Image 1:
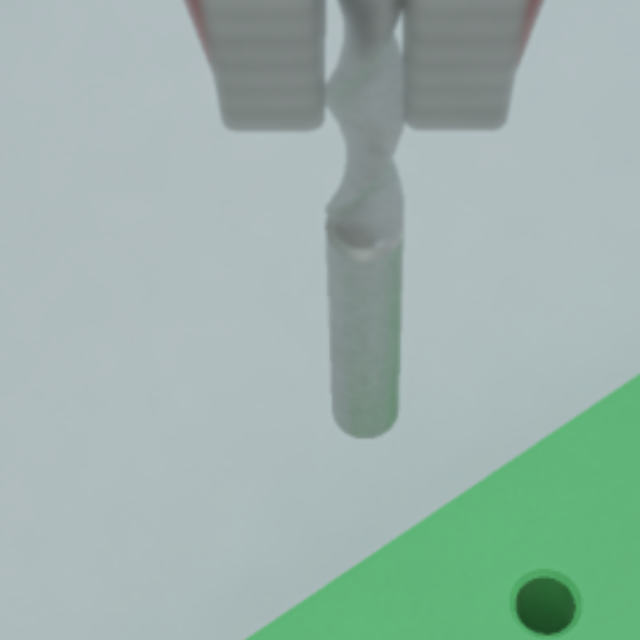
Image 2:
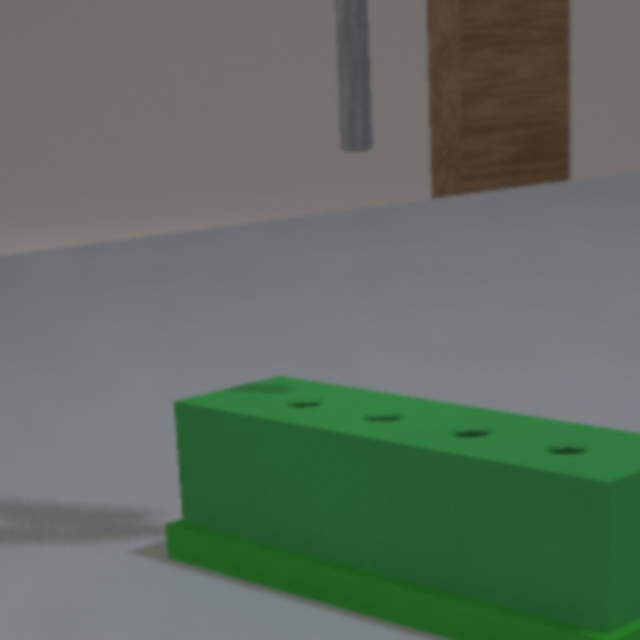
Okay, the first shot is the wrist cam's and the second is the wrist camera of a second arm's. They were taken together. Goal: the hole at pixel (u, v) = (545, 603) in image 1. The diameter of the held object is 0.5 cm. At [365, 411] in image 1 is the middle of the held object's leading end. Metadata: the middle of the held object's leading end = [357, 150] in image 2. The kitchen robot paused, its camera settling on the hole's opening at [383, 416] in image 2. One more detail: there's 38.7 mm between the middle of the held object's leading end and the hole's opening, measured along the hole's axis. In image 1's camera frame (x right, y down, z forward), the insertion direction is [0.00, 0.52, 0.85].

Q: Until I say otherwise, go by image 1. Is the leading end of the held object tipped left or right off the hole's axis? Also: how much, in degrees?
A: 0°
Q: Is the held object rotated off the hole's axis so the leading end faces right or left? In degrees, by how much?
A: 0°
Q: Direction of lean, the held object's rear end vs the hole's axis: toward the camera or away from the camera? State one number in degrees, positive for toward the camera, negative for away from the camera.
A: 0
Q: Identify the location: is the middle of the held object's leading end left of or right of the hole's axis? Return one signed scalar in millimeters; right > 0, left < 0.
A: -16.2
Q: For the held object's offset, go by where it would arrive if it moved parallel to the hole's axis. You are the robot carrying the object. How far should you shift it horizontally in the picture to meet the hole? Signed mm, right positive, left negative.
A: +16.2 mm
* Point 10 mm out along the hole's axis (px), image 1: [554, 562]
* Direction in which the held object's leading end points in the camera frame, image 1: [0.00, 0.52, 0.85]
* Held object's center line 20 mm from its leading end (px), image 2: [351, 15]
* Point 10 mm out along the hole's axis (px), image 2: [381, 351]
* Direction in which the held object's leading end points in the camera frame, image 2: [0.04, 0.96, 0.29]
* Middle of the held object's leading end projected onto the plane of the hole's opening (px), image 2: [366, 394]
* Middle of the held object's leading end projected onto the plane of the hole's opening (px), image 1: [366, 597]
